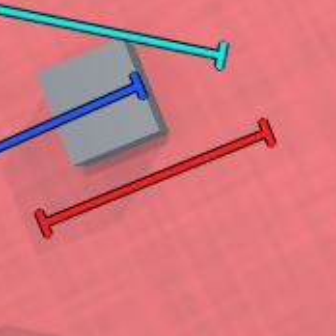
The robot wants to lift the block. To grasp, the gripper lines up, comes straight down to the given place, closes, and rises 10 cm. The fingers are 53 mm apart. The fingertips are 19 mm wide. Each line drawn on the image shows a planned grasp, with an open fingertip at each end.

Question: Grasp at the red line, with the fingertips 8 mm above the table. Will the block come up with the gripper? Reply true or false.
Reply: false
